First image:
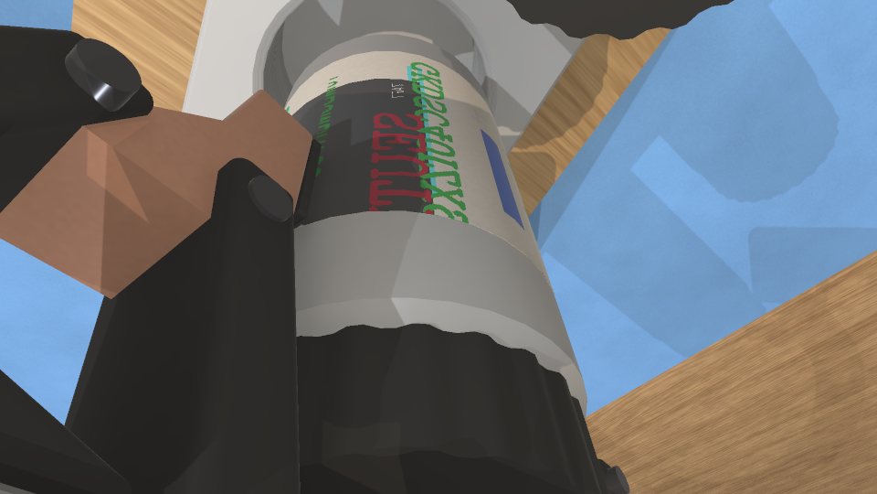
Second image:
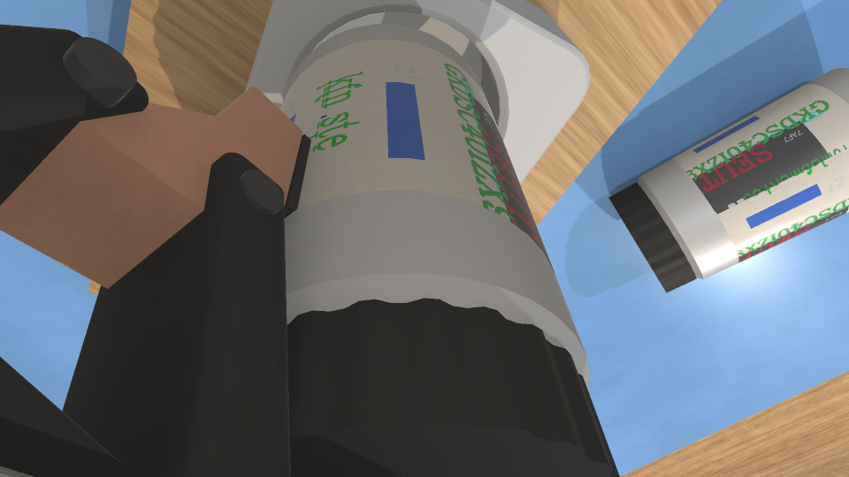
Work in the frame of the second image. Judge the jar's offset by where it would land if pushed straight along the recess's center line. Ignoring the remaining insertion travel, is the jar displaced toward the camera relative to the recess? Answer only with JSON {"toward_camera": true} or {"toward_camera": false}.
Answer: {"toward_camera": true}

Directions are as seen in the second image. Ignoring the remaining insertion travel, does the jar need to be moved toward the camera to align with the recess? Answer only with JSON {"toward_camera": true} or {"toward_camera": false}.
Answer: {"toward_camera": false}

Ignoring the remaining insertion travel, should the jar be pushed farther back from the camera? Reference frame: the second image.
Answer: Yes.

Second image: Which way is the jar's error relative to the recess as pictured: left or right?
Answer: Left

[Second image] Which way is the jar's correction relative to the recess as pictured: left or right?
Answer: Right

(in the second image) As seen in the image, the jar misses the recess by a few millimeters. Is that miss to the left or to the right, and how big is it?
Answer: To the left, 3 mm
